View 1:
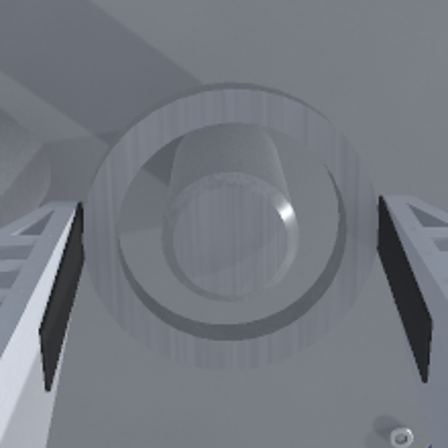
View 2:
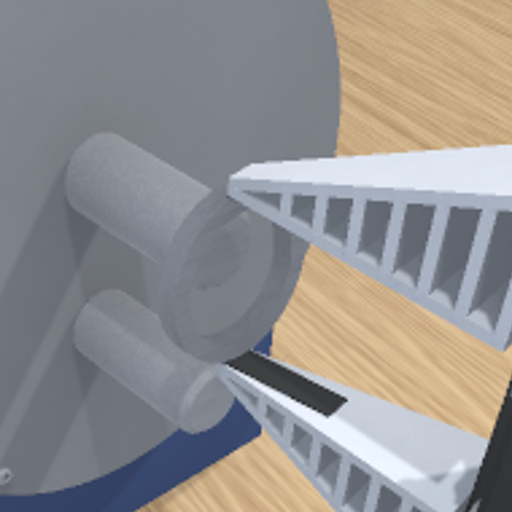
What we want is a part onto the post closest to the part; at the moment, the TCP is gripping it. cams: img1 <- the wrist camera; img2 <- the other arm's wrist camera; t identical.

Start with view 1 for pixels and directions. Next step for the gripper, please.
Tilt the part's tail end 4° left, pivoting on its leading end. Shift the part 5 mm to the far side. Then guide it straight on.
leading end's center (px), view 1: (229, 222)
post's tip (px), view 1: (230, 242)
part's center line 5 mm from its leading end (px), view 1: (232, 233)
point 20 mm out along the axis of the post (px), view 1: (232, 288)
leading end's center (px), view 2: (224, 269)
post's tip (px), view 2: (224, 251)
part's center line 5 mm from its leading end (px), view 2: (239, 276)
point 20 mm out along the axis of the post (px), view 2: (282, 287)
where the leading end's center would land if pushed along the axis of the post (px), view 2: (209, 259)
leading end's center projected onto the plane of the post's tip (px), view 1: (229, 212)
